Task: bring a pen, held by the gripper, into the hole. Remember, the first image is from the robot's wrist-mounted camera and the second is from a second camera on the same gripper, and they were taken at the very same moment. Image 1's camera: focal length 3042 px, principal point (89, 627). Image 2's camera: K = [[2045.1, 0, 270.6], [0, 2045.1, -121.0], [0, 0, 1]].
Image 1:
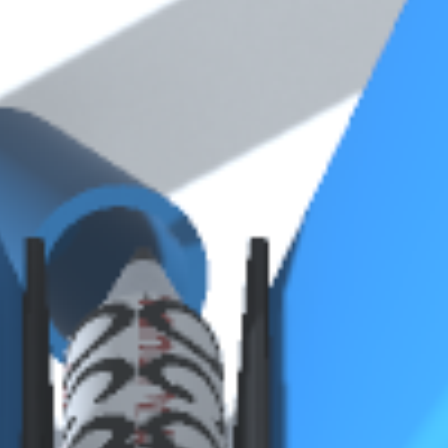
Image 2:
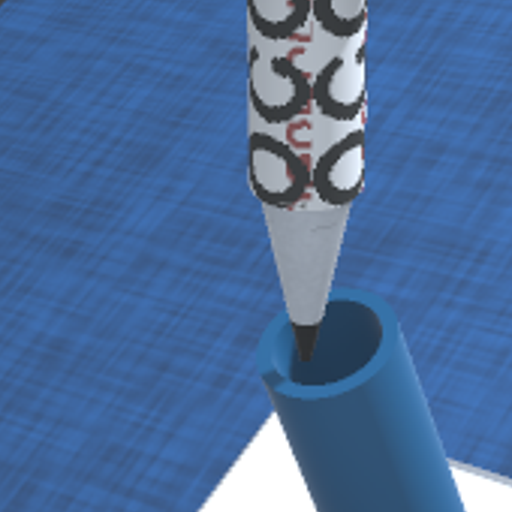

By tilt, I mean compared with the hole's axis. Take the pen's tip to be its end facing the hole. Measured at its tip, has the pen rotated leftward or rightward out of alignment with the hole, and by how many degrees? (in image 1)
Rightward, 16°
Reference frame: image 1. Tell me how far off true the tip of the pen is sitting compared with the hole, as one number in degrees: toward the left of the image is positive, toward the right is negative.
-16°
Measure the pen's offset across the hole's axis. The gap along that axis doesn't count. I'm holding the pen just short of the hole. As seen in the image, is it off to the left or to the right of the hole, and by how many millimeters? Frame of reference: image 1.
To the right, 1.9 mm
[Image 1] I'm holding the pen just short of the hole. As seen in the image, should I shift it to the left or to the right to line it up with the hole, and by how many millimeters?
To the left, 1.9 mm
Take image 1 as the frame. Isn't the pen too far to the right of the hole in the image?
Yes
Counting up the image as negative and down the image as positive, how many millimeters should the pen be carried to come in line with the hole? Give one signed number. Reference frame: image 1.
+1.9 mm
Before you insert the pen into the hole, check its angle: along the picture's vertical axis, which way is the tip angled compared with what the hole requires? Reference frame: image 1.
Up
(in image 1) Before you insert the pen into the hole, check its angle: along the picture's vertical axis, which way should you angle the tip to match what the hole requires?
Down
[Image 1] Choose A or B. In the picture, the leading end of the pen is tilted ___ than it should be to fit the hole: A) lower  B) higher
B
